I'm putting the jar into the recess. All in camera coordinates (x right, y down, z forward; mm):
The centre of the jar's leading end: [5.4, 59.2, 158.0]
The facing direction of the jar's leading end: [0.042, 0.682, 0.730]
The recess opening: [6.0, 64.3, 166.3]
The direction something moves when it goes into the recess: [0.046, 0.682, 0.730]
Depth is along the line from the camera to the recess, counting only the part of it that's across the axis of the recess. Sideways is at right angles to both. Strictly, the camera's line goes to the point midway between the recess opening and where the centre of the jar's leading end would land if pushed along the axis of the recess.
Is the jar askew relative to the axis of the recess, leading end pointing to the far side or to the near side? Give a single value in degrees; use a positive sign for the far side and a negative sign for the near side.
0.0
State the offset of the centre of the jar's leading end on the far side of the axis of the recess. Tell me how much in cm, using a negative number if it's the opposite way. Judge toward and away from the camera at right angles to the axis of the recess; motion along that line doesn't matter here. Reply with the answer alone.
-0.19
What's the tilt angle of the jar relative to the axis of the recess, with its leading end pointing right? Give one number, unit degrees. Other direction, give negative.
-0.2
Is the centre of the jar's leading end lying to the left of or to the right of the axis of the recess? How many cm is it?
0.02 cm left
